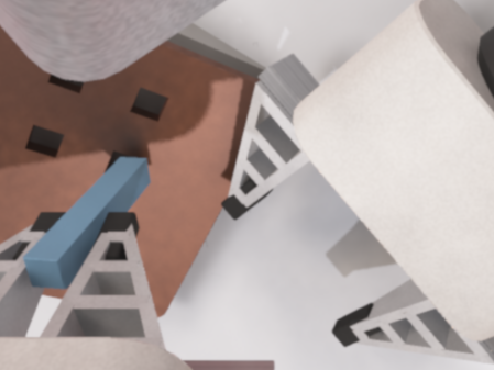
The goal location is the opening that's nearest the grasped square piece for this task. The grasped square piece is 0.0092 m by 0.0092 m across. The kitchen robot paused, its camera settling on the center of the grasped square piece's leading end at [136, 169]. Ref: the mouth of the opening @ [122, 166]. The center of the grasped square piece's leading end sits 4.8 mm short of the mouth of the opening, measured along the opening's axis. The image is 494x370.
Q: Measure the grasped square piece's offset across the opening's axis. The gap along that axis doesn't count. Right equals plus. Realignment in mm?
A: -4.4 mm

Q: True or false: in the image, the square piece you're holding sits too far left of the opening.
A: False

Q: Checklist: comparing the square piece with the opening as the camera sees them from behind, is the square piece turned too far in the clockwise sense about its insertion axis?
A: No

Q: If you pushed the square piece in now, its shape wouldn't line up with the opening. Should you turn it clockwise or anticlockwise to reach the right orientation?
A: Turn it clockwise.

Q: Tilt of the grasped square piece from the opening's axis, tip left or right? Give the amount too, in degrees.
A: 18.6° right

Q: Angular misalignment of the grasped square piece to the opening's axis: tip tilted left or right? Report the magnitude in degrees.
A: 18.6° right

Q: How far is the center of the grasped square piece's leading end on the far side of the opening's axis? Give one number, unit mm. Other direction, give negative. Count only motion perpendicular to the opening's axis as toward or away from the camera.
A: -2.6

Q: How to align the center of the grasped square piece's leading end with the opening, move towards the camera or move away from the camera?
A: away
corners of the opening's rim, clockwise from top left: [113, 150], [141, 159], [131, 181], [104, 172]
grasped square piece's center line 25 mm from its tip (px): [100, 210]
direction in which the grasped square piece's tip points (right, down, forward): [0.12, -0.43, 0.89]
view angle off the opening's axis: 32.1°
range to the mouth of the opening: 18.6 cm
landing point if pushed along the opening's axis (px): [137, 161]
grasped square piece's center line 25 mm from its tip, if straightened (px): [128, 214]
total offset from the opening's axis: 5.1 mm
